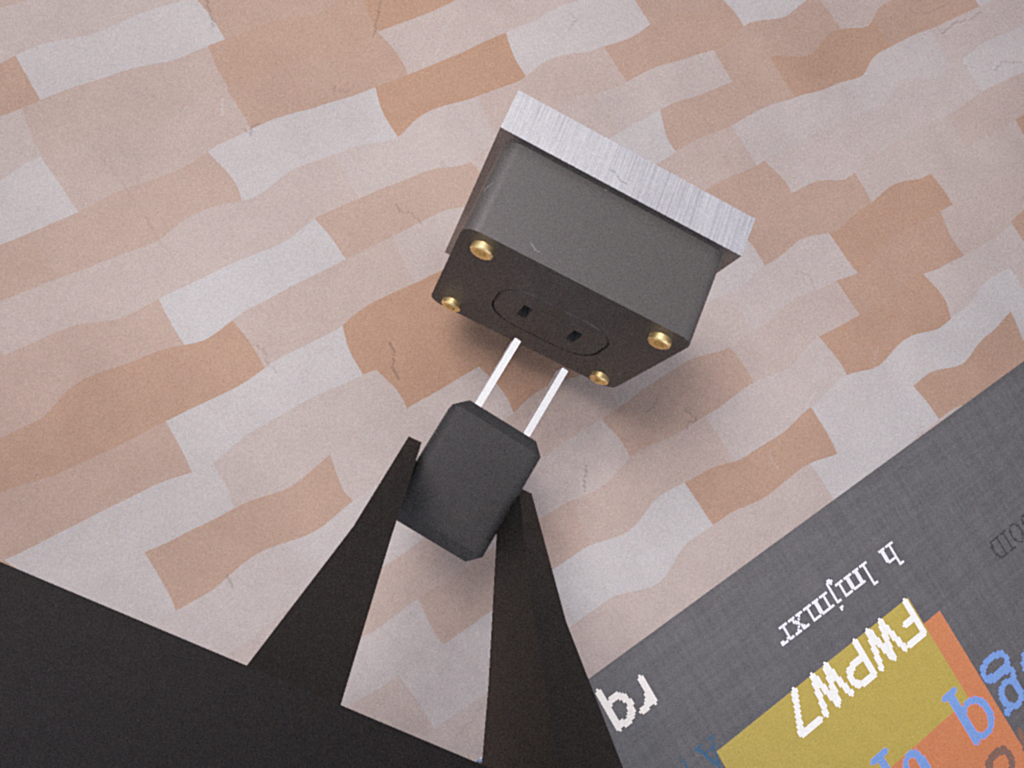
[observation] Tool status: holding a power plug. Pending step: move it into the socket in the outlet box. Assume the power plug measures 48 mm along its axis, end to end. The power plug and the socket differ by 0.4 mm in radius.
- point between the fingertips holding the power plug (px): (460,483)

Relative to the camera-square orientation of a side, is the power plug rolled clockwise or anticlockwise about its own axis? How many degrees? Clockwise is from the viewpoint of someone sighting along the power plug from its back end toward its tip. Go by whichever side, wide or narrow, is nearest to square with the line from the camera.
5° clockwise
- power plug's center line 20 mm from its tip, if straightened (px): (505,433)

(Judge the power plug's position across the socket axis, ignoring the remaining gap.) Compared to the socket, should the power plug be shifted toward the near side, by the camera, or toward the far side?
Toward the near side, 3.3 mm.

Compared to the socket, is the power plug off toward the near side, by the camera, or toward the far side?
Toward the far side, 3.3 mm.

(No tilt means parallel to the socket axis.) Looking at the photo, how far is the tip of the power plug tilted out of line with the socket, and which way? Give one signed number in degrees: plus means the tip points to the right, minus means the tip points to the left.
7°
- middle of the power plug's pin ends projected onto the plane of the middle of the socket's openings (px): (550,330)

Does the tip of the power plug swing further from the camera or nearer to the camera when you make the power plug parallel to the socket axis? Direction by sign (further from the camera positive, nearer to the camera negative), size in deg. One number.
+6

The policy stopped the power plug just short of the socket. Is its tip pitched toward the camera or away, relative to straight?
Its tip is pitched toward the camera.
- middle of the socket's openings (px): (549,324)
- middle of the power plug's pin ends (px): (539,355)

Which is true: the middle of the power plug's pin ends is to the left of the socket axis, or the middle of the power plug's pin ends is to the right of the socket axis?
right

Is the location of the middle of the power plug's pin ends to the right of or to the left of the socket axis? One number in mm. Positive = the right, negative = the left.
+0.8
